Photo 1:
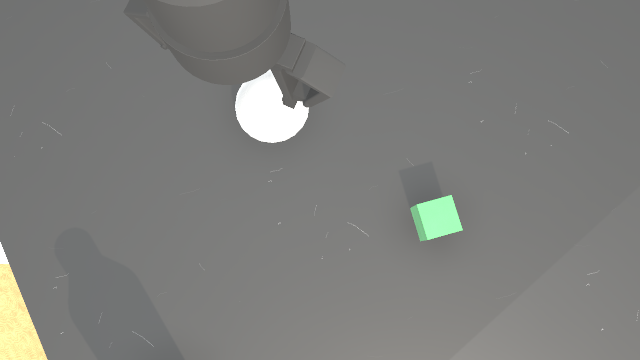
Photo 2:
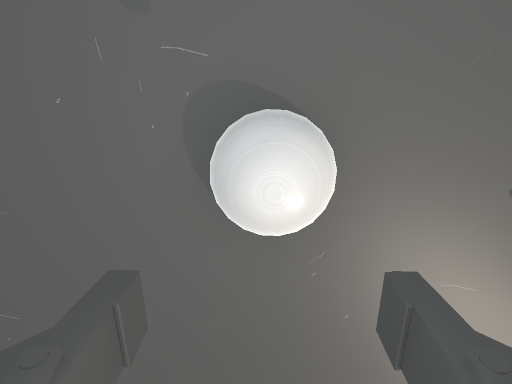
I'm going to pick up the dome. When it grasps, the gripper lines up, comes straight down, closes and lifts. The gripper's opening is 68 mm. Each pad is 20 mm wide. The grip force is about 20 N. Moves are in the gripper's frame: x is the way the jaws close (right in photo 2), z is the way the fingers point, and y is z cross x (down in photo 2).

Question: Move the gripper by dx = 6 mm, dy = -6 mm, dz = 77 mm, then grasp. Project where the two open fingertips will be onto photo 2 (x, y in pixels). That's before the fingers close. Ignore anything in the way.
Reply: (207, 192) and (339, 192)

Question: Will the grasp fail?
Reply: Yes.

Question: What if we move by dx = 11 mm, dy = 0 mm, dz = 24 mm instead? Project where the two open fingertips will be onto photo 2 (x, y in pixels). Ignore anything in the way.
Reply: (198, 256) and (386, 257)

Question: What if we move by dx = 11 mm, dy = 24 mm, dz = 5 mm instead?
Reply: (190, 351) and (398, 353)
